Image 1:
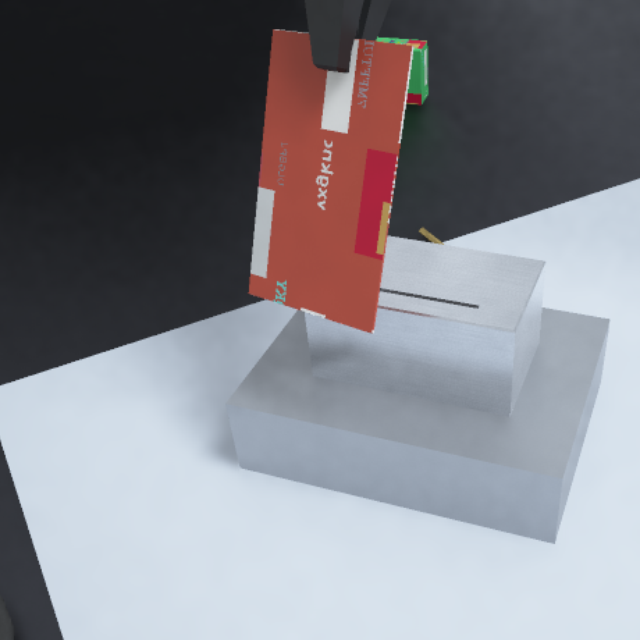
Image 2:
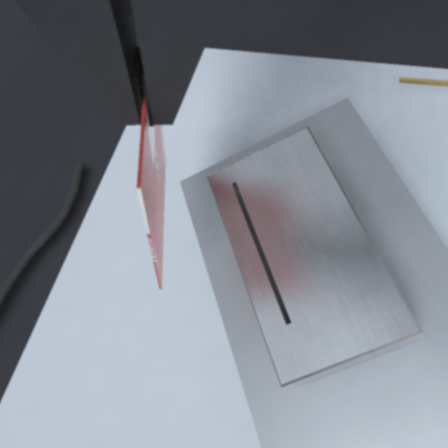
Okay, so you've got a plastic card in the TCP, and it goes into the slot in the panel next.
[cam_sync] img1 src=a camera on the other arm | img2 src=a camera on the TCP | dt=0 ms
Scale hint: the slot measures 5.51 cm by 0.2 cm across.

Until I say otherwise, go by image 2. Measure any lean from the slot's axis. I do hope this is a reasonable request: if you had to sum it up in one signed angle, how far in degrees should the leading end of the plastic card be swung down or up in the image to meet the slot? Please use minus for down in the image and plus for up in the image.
+5°

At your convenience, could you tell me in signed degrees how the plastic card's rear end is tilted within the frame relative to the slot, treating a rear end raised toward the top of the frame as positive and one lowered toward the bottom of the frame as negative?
+5°

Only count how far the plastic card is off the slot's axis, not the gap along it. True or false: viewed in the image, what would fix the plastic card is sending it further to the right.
True

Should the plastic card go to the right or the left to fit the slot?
It should go to the right.

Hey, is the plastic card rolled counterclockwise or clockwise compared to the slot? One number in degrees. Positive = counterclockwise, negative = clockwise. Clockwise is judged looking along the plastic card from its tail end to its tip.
-16

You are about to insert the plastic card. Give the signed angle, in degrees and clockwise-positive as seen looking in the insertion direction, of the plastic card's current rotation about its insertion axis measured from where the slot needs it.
+16°

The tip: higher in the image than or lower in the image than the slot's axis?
Higher

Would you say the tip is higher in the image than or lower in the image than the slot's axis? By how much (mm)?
12 mm higher
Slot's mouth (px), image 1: [404, 294]
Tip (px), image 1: [308, 312]
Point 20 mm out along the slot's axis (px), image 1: [402, 245]
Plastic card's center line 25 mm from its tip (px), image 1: [317, 238]
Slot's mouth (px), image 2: [258, 246]
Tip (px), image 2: [163, 219]
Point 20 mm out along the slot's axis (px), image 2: [241, 233]
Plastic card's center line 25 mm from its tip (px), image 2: [159, 192]
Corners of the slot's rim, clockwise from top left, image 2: [231, 184], [236, 182], [291, 321], [285, 323]
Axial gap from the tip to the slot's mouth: 8 mm
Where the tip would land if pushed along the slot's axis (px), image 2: [171, 224]
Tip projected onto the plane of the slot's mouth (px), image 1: [310, 331]

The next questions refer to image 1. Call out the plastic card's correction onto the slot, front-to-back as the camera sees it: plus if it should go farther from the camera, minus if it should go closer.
+18 mm
